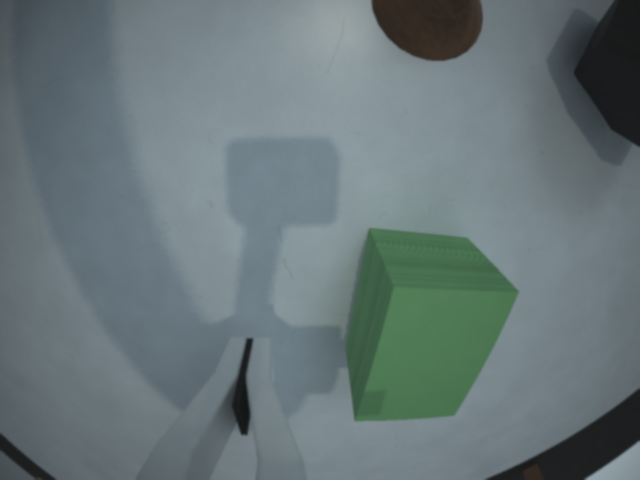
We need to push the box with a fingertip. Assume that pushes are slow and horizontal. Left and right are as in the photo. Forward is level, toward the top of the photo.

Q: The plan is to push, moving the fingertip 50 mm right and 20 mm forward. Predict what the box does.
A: It slides, and turns clockwise by about 25° (seen from above).

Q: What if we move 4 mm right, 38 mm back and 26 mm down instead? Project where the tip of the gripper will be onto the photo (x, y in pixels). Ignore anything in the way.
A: (279, 373)

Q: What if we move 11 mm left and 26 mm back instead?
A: (234, 397)

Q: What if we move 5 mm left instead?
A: (239, 353)

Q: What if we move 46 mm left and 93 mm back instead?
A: (197, 461)
